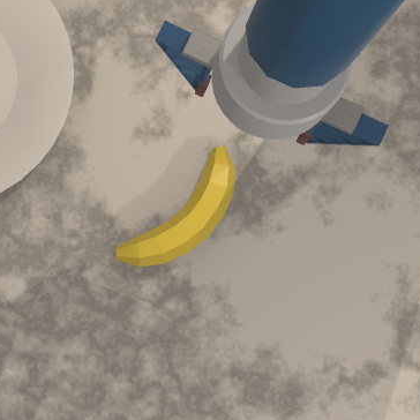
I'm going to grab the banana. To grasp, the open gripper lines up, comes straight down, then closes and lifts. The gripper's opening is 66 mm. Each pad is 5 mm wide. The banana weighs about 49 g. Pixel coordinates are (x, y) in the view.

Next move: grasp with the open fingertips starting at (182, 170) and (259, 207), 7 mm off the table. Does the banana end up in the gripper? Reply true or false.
true
